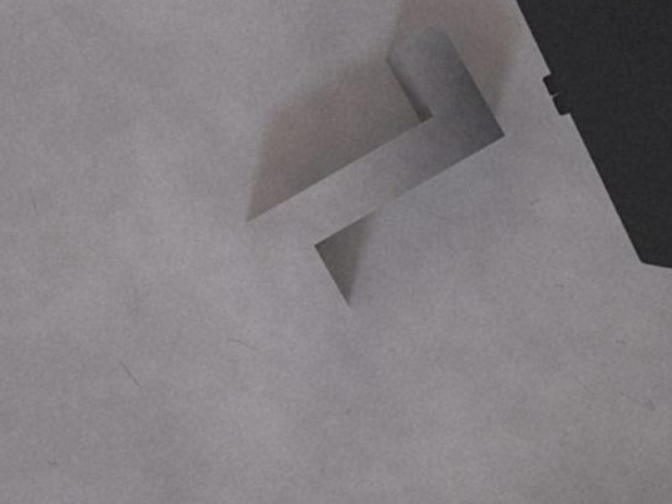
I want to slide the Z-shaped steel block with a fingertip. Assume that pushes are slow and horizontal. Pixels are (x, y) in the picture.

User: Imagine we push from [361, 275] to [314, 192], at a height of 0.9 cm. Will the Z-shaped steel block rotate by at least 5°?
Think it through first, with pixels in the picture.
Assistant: In the picture, it goes mostly up.
The center of mass is at [370, 181].
The push's line passes left of the center of mass.
Pushing up, left of the center of mass, turns it clockwise.
Answer: Yes
